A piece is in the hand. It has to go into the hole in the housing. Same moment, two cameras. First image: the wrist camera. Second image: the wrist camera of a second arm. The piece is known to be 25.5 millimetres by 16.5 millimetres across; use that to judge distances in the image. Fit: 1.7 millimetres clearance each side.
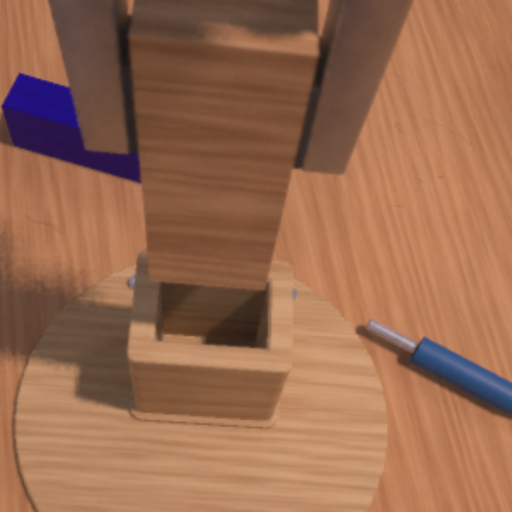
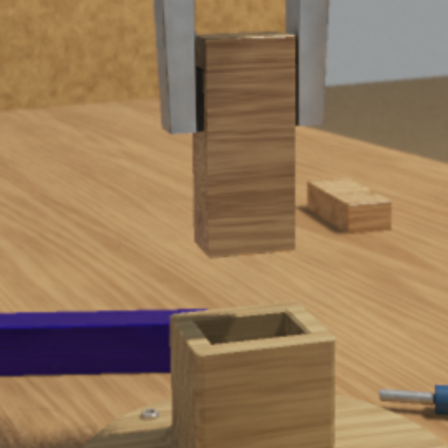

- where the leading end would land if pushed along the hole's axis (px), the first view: (206, 308)
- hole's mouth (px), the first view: (213, 308)
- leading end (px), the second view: (243, 246)
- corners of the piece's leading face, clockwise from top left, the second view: (193, 242), (275, 235), (295, 251), (208, 259)
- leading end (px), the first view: (209, 254)
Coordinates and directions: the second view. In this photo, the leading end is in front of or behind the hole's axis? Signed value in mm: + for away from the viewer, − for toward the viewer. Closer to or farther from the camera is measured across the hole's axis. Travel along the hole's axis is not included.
-1
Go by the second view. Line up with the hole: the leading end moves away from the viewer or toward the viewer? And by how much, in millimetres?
away, 1 mm
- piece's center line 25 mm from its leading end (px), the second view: (243, 162)
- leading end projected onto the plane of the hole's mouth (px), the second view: (244, 326)
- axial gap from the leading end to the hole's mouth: 24 mm
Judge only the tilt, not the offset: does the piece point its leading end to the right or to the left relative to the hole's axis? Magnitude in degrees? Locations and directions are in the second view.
0°
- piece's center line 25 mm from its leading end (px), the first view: (215, 179)
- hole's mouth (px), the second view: (250, 325)
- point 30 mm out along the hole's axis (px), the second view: (249, 227)
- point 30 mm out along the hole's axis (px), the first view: (219, 240)
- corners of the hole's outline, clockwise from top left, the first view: (160, 271), (269, 280), (267, 347), (153, 339)
